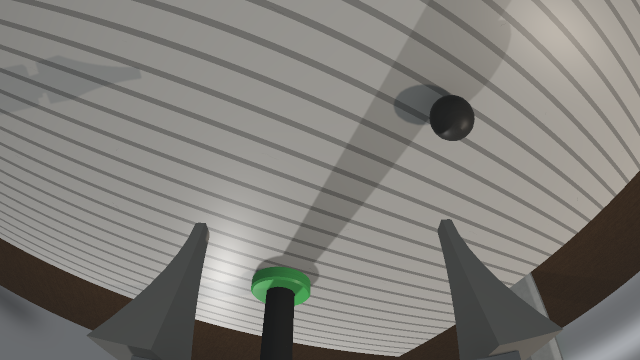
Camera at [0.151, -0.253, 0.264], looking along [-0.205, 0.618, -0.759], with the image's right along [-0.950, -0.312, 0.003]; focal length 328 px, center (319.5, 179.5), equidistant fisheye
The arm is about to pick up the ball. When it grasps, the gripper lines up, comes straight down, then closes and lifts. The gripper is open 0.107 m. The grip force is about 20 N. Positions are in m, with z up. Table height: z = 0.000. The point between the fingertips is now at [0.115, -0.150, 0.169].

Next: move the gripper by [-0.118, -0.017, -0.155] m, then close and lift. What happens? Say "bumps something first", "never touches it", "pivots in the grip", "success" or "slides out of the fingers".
success

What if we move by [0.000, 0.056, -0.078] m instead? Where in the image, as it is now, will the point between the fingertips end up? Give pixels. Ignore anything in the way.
[297, 195]

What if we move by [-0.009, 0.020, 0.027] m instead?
[327, 305]

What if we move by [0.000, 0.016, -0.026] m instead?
[313, 210]

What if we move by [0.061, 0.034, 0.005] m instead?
[183, 251]
